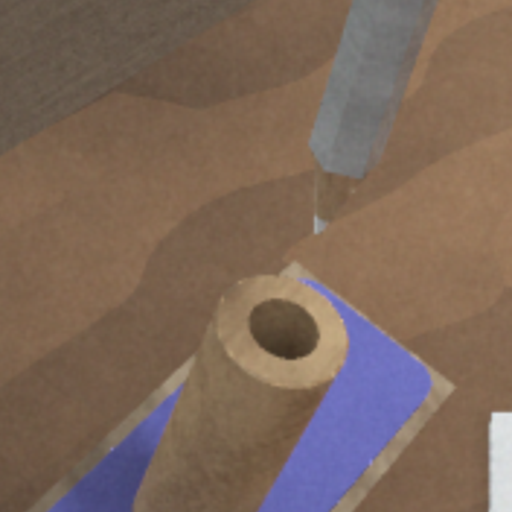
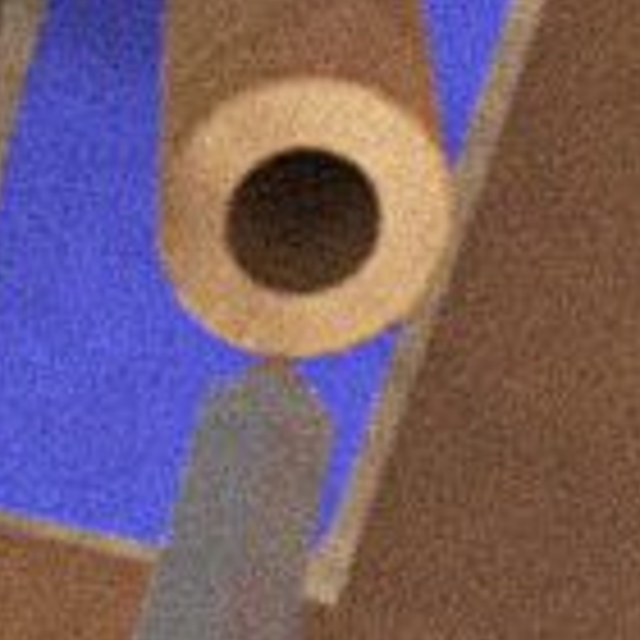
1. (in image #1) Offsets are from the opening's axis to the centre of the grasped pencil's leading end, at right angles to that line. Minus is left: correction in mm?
1.7 mm
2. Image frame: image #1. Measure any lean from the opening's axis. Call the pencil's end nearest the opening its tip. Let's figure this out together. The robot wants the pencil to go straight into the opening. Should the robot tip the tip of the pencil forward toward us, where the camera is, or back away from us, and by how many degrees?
Back away from us, 3 degrees.
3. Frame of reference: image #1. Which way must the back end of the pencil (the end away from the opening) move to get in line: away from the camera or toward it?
Toward it
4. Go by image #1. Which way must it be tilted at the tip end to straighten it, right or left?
left
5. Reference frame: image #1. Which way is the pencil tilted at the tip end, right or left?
Right
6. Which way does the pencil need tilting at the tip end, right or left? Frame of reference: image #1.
Left
